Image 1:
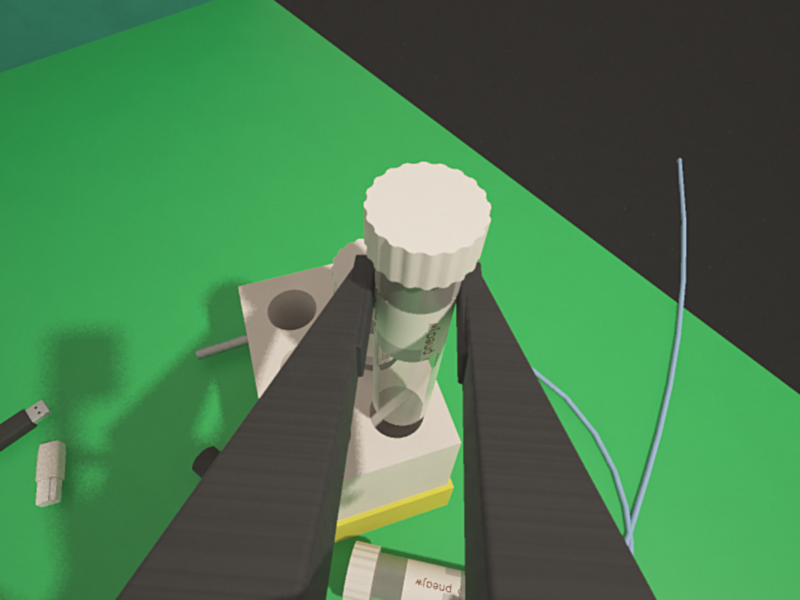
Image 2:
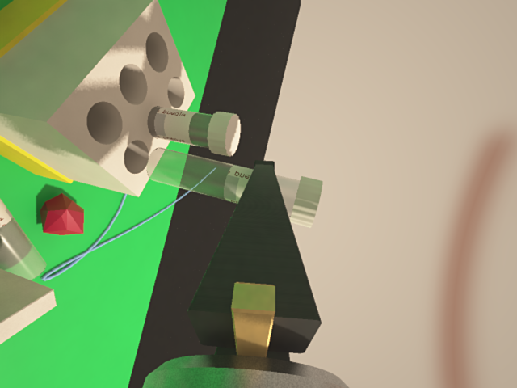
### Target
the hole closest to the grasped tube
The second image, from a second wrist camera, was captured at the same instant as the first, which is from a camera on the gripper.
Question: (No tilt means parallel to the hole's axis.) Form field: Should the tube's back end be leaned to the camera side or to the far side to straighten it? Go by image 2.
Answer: The back end should be leaned 2° to the camera side.

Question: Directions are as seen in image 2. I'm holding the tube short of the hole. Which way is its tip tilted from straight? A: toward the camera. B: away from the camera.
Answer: A

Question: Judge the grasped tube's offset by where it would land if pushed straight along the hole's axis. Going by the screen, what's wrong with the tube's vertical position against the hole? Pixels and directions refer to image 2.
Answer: It's low

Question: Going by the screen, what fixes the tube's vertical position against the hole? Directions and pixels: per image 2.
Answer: Bring it higher
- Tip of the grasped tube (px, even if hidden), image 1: (401, 398)
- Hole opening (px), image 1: (396, 411)
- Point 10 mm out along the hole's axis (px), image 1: (397, 403)
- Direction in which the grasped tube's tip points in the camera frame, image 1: [-0.05, 0.56, 0.83]
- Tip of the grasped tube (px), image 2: (157, 164)
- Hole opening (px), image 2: (137, 157)
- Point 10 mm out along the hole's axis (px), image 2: (147, 159)
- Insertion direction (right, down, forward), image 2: [-0.95, -0.22, 0.20]
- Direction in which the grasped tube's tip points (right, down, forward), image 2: [-0.95, -0.25, 0.18]
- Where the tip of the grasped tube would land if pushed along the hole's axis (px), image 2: (137, 159)
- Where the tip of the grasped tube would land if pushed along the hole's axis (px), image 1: (400, 413)
